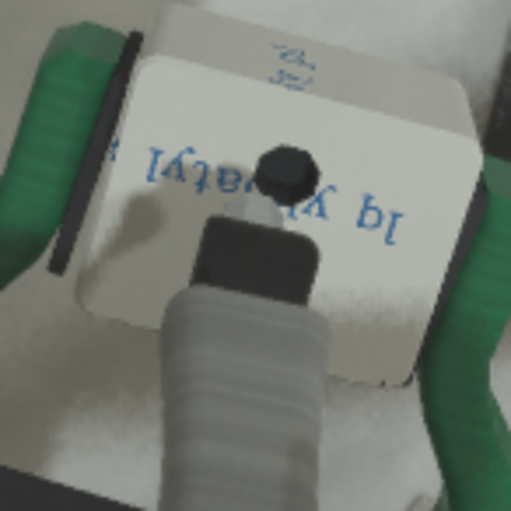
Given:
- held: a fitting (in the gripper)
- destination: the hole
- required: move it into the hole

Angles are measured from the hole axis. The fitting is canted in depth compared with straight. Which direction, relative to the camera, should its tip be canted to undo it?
Away from the camera
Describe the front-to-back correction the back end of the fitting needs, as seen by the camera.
Leaning toward the camera
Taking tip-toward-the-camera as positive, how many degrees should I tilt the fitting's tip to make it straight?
-3 degrees
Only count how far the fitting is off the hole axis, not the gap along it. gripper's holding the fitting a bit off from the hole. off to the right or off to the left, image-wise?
to the left
